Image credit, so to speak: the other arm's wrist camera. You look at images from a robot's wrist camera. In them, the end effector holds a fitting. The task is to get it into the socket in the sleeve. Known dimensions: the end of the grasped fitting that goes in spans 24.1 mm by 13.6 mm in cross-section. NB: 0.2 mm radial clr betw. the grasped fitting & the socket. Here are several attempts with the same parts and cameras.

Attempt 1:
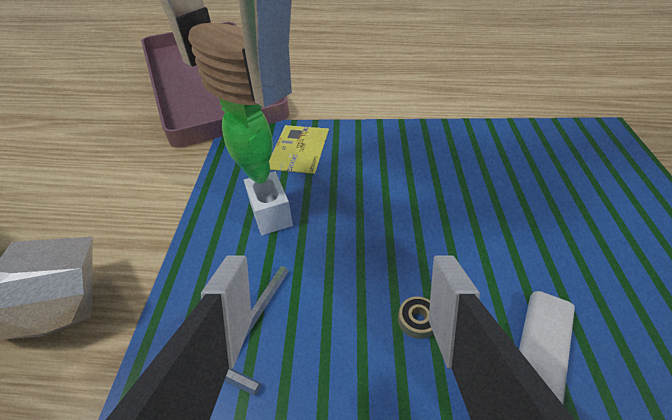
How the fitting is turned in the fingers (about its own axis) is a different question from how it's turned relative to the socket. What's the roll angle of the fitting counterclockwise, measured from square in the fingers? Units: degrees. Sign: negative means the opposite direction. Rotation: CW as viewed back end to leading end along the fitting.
-3
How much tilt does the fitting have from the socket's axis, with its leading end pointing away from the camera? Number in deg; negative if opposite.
-2
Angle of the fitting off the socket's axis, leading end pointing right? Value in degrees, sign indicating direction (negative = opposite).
0

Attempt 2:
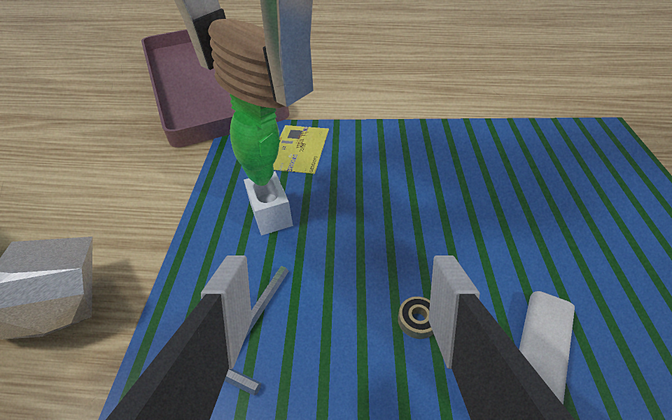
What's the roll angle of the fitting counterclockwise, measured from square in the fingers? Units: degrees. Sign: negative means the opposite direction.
-2
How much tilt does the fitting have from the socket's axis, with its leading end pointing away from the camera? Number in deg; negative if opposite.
0
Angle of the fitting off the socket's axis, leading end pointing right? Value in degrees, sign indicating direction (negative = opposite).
-7
